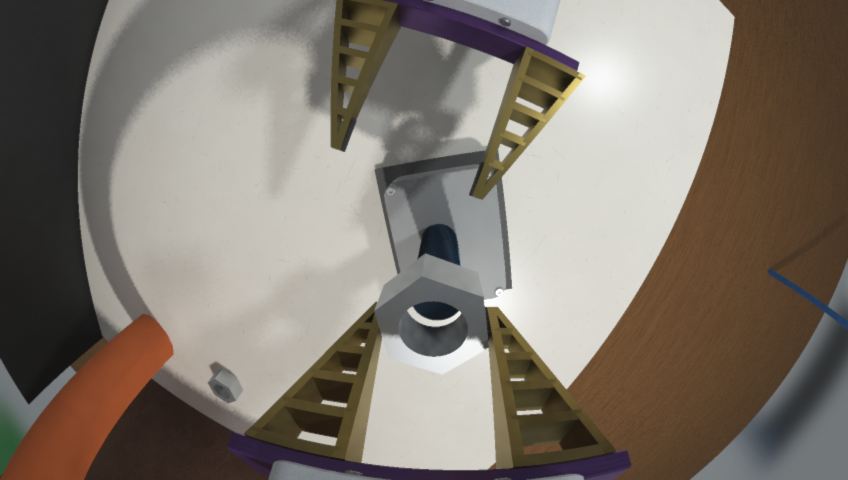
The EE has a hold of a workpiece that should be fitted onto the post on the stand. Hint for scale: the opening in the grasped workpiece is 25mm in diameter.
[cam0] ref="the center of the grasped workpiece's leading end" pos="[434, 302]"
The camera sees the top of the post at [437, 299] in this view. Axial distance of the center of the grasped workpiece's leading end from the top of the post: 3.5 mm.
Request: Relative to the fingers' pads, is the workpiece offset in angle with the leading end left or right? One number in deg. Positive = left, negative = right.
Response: 0

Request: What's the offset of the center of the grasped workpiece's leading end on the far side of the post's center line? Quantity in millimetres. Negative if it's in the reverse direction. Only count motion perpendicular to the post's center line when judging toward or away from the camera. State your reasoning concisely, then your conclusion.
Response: Leading end at [434, 302], post at [437, 299]
Gap along the axis ≈ 3.5 mm
Pushed straight on, it lands at [434, 298]
Its miss has a component of 1.3 px to the near side
Scale that way ≈ 2.02 px/mm
Offset = 1.3 / 2.02 = 0.6 mm
So: -0.6

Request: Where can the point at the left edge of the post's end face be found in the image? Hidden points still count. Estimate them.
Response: [411, 298]

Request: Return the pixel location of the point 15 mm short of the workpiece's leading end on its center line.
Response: [433, 322]

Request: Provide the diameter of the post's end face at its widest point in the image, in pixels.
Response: 51

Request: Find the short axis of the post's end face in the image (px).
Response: 43

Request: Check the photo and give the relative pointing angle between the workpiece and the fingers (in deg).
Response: 11

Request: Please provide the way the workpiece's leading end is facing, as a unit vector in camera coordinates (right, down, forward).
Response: [0.04, -0.32, 0.95]

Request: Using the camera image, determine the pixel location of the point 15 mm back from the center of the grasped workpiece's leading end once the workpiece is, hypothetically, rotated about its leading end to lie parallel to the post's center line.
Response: [433, 322]
